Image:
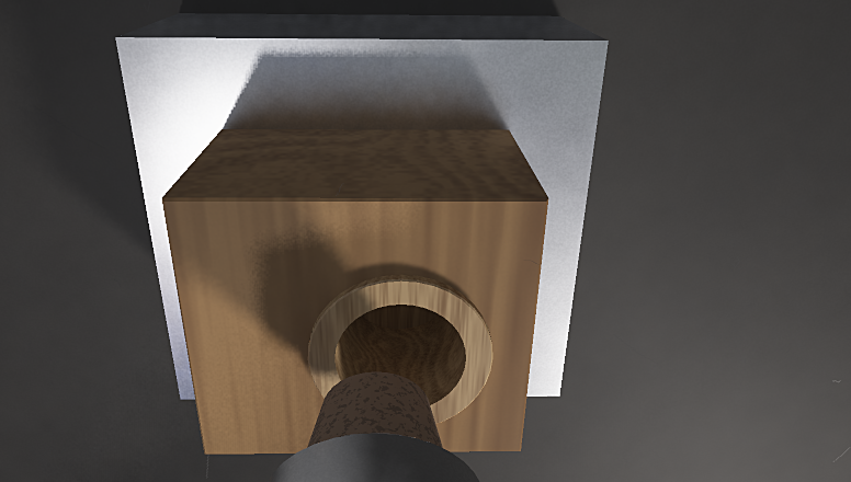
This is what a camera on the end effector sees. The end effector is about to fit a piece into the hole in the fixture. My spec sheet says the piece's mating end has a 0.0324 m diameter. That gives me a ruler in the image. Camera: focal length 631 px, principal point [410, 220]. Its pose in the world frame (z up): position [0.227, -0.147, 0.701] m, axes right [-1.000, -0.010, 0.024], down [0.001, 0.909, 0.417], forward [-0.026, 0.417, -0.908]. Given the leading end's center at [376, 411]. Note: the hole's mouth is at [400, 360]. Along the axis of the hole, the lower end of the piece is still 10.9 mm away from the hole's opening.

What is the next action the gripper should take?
Tilt the piece's back end 7 degrees closer to the camera, pivoting on its leading end. Move the piece 5.8 mm right and 6.7 mm closer to the camera. Then guide it straight in.
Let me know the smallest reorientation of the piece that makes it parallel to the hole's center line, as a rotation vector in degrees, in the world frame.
[7, 0, 0]
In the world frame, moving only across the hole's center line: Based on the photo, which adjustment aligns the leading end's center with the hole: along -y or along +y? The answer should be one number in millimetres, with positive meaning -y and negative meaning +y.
6.6
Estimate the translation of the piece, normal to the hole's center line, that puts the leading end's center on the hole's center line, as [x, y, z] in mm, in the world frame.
[-5.9, -6.6, 0.0]
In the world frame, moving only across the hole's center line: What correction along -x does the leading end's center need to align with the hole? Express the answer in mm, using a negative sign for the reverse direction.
5.9
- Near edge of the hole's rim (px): [401, 304]
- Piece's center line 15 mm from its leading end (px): [375, 464]
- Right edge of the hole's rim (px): [465, 360]
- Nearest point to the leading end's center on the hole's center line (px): [401, 389]
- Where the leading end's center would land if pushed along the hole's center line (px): [377, 381]
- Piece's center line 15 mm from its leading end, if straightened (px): [374, 458]
